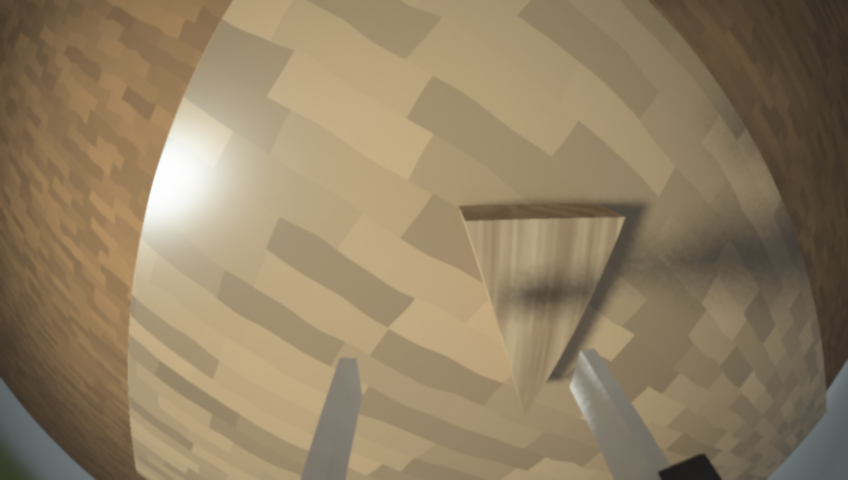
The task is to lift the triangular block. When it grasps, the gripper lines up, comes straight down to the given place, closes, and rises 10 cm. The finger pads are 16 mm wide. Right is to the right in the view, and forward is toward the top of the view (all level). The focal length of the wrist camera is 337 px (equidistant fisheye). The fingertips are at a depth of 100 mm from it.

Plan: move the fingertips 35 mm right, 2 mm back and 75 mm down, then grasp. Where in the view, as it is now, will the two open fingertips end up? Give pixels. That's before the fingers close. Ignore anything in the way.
[452, 281] and [578, 277]

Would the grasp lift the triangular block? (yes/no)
yes

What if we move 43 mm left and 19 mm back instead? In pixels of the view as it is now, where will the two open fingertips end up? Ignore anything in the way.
[255, 402] and [444, 415]

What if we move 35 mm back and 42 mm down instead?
[381, 372] and [527, 367]
